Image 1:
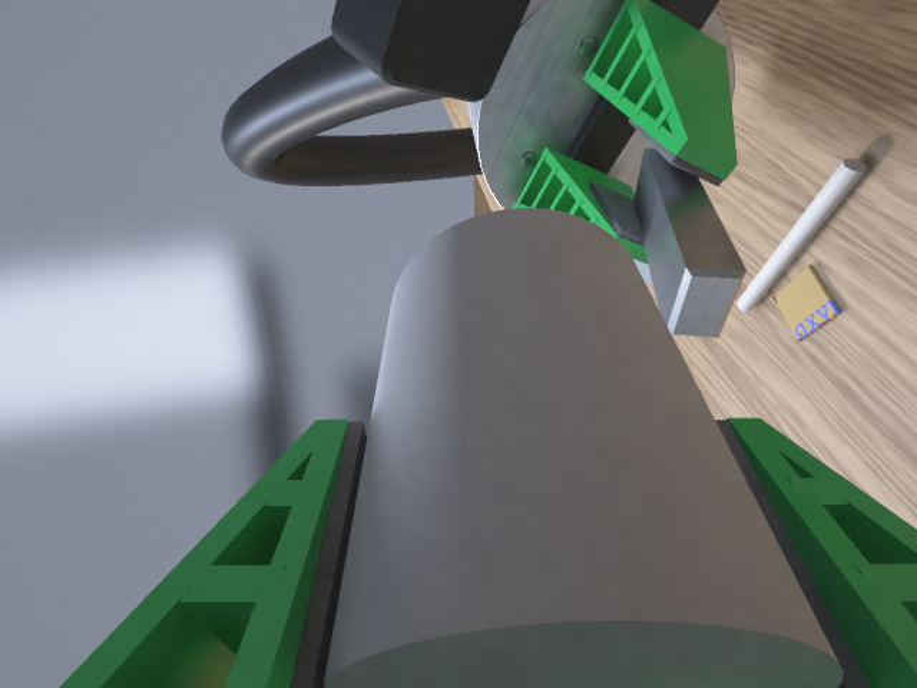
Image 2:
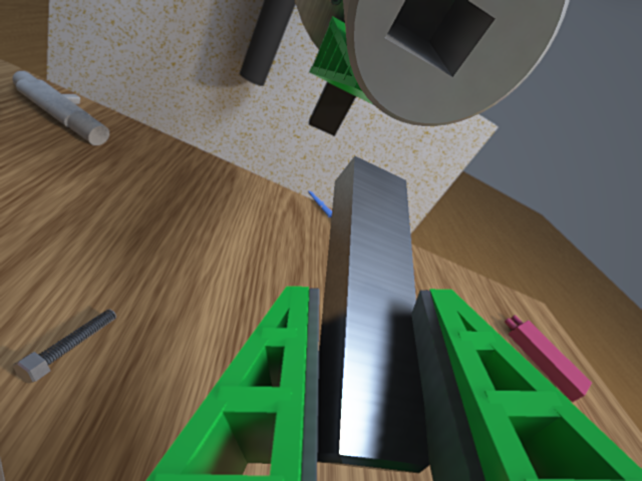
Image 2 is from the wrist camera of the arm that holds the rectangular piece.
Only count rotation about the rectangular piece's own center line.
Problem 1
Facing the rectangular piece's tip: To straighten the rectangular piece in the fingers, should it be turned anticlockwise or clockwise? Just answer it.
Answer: Clockwise
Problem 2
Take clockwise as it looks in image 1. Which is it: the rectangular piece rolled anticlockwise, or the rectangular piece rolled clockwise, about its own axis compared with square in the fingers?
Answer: Anticlockwise
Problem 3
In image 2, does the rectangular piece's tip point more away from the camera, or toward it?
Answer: Away
